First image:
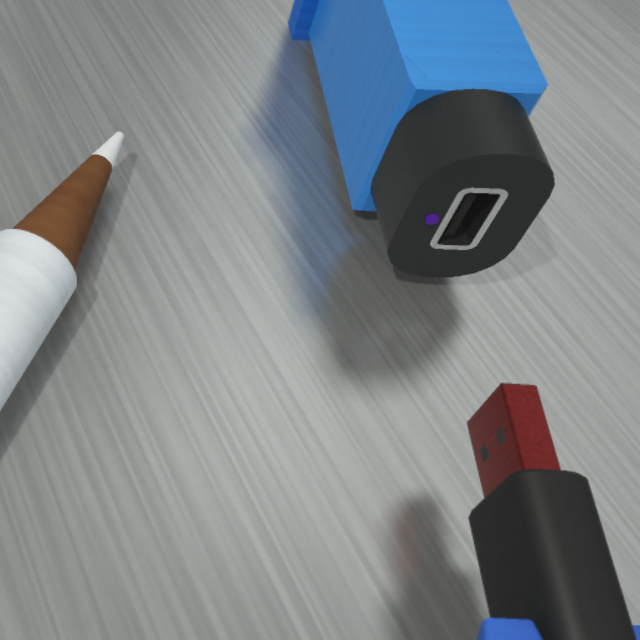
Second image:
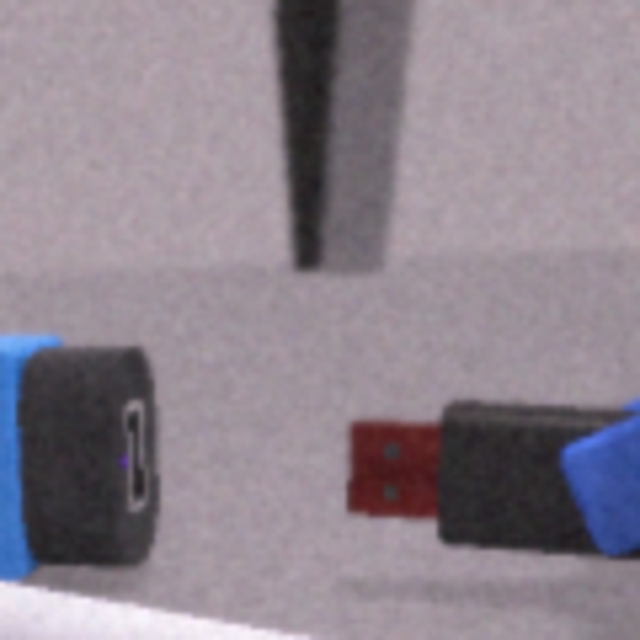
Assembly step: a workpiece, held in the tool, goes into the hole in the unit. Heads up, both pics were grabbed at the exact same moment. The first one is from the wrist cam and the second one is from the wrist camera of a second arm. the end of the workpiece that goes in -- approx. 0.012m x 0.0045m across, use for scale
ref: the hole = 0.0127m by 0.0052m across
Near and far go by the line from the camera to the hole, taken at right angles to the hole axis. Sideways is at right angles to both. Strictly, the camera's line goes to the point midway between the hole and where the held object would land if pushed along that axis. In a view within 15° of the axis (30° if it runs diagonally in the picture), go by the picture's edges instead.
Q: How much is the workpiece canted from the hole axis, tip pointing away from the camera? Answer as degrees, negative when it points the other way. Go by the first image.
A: -1

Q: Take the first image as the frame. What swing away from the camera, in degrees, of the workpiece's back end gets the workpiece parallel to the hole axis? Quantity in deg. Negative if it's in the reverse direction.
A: -1

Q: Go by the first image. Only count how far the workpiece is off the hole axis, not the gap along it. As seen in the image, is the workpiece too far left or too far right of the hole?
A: Too far left

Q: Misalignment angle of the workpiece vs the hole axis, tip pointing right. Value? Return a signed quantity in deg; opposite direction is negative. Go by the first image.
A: 3

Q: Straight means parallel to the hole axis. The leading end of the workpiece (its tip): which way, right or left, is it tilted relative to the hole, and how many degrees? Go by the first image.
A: Right, 3°
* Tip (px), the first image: (499, 403)
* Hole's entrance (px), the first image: (467, 219)
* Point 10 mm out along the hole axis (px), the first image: (486, 274)
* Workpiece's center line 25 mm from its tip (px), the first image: (553, 609)
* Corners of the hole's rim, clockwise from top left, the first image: (465, 192), (501, 193), (469, 245), (435, 244)
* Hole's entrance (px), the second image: (136, 456)
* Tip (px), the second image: (352, 465)
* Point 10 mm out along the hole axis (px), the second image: (207, 456)
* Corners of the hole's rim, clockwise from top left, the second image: (128, 412), (140, 406), (143, 498), (132, 505)
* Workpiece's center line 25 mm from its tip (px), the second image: (548, 479)
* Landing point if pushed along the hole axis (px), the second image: (126, 462)
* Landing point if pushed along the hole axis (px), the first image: (439, 219)

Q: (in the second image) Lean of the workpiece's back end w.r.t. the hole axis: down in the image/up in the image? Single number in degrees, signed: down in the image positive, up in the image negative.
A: 3

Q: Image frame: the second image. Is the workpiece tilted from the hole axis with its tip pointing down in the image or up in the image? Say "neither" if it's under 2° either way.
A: Up
